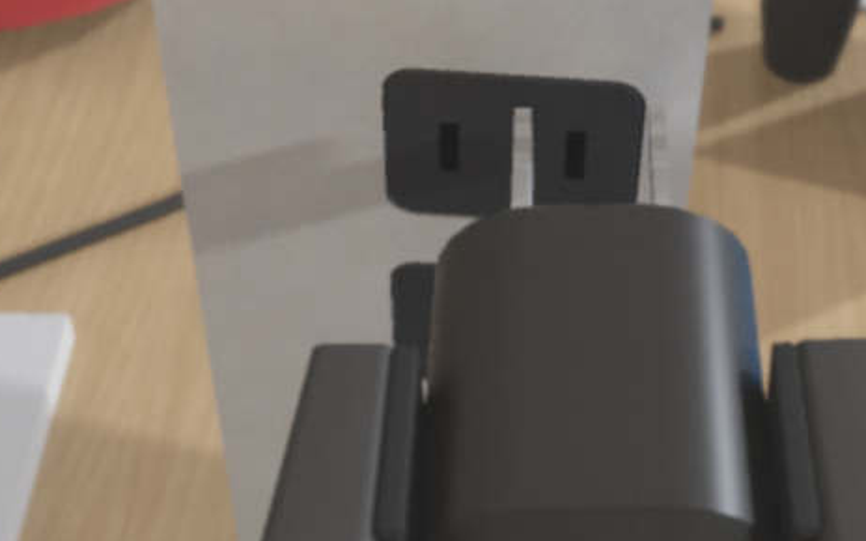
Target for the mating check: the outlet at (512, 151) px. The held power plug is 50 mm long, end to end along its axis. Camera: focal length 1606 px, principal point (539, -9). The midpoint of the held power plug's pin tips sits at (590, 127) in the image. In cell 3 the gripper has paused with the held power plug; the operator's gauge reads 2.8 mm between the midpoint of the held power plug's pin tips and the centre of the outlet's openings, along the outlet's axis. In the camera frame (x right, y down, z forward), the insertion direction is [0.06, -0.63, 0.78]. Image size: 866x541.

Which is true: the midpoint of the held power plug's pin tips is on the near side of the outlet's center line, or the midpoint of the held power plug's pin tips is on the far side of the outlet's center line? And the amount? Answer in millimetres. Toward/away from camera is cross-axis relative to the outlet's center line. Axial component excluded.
near side, 6.9 mm

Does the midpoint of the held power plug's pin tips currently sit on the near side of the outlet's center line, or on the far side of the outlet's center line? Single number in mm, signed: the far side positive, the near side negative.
-6.9

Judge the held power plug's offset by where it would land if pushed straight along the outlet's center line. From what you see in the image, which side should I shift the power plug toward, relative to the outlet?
The left

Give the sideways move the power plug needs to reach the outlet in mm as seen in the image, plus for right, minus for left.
-7.4 mm

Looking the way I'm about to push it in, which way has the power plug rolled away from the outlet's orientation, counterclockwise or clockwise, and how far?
Counterclockwise, 4°.

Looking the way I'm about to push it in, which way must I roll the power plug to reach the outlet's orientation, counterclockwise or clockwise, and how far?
Clockwise, 4°.

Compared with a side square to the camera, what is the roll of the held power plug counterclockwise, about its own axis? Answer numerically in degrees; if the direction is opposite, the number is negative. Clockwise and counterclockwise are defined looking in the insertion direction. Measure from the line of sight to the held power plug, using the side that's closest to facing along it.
0

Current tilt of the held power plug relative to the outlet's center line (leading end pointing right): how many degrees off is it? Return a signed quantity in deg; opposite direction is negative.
-3

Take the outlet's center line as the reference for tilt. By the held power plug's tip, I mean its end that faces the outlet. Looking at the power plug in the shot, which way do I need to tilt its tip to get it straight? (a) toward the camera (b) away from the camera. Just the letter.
b

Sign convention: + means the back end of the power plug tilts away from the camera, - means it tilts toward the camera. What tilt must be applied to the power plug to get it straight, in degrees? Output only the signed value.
-2
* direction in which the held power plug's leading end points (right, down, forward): [0.01, -0.65, 0.76]
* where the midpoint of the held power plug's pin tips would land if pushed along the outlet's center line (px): (591, 107)
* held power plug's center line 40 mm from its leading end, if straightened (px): (570, 489)
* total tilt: 3°
